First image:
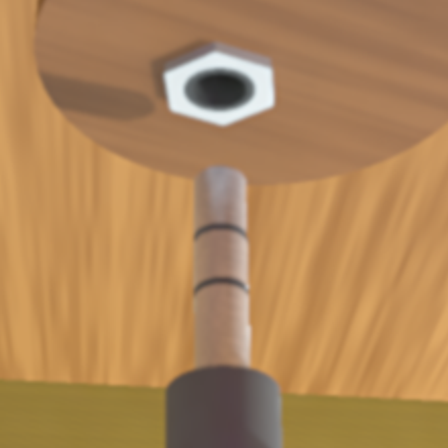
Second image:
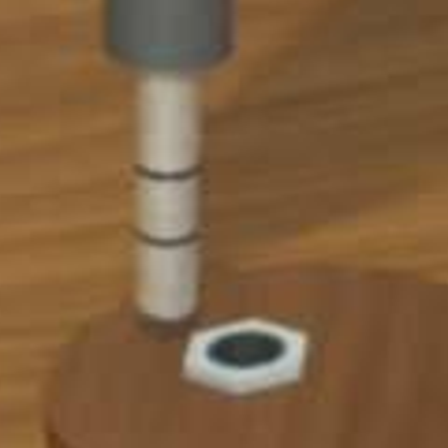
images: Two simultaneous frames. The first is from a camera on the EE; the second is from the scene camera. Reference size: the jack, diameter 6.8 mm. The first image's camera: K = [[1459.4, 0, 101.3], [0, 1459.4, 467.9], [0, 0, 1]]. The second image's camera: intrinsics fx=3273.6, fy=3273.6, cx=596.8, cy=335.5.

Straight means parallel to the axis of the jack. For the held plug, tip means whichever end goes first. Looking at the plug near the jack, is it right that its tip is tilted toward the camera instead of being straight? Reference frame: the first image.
No
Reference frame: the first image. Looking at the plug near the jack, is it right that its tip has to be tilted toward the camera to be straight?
Yes
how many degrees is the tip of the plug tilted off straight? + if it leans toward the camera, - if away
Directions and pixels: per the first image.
-4°
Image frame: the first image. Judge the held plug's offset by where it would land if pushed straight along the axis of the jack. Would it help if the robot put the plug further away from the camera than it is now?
No
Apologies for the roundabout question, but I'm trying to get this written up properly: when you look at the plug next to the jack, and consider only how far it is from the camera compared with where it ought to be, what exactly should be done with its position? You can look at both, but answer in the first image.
Move it closer to the camera
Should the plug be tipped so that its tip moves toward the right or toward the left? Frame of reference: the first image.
Its tip should move toward the right.
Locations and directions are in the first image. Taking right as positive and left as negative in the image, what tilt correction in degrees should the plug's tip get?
2°
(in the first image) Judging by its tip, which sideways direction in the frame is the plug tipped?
Left
